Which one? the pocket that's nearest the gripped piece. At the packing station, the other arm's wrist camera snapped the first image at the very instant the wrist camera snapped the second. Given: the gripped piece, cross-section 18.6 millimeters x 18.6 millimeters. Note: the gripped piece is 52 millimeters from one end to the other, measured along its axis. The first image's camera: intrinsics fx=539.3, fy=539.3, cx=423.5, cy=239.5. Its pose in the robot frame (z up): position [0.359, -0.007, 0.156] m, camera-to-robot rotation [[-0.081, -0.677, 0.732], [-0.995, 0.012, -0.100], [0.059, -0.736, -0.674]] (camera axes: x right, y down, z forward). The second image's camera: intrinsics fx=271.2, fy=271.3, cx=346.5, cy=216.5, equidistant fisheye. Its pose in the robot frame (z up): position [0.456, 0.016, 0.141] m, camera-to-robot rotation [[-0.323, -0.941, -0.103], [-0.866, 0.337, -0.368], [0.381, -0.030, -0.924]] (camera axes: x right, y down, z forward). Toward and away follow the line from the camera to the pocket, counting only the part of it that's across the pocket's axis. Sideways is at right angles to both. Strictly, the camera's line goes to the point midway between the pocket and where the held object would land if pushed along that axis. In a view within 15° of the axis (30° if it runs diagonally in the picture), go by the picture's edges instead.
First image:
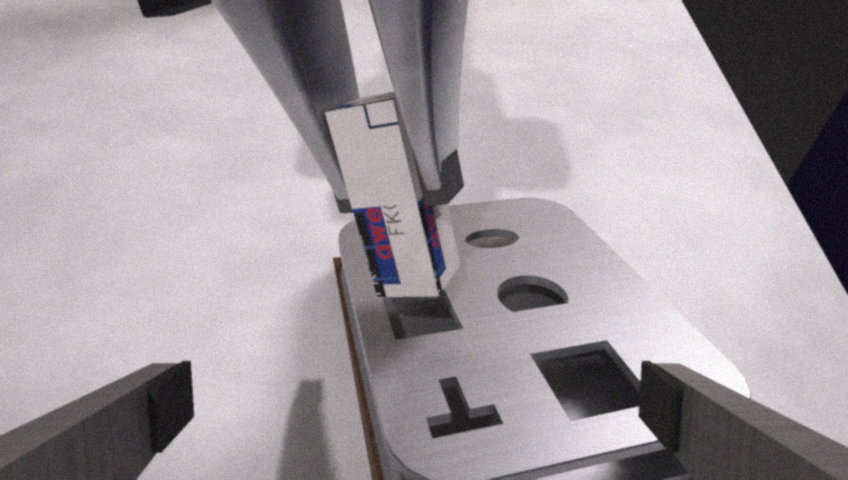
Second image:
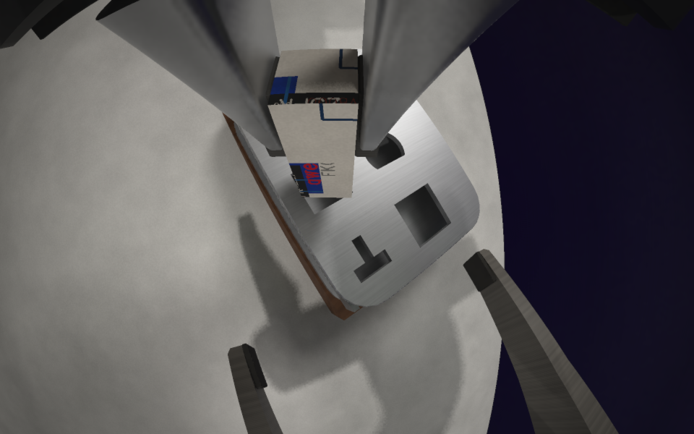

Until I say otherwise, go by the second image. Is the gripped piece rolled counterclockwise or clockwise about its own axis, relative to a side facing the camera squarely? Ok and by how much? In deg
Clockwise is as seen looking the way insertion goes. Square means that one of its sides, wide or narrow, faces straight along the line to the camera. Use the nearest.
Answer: Clockwise, 9°
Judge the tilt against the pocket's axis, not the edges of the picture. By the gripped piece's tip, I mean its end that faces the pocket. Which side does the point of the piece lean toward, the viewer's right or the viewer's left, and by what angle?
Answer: The viewer's right, 16°
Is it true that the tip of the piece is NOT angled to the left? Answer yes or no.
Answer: yes
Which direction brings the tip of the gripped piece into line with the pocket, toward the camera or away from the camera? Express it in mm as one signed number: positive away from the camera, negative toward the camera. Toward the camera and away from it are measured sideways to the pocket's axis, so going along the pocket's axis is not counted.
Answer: 0.8
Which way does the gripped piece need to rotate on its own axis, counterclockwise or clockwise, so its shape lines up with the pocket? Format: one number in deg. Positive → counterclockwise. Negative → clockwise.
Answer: 35
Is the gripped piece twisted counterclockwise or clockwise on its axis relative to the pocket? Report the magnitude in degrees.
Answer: Clockwise, 35°
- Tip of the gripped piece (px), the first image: (419, 280)
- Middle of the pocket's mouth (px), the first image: (421, 312)
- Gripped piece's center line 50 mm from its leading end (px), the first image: (376, 104)
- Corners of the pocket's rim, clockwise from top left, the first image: (382, 297), (444, 288), (463, 328), (395, 340)
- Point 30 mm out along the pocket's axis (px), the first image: (421, 224)
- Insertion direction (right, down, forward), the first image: [-0.01, 0.86, 0.52]
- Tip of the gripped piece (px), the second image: (327, 175)
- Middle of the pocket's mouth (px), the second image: (322, 183)
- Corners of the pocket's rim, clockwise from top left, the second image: (290, 174), (329, 154), (353, 192), (314, 214)
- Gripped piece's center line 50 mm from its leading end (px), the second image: (316, 77)
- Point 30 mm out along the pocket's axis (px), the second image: (340, 153)
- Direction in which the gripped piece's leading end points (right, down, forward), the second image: [-0.01, 0.30, 0.95]
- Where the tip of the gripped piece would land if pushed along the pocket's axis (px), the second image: (321, 185)
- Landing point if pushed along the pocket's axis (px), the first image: (419, 314)
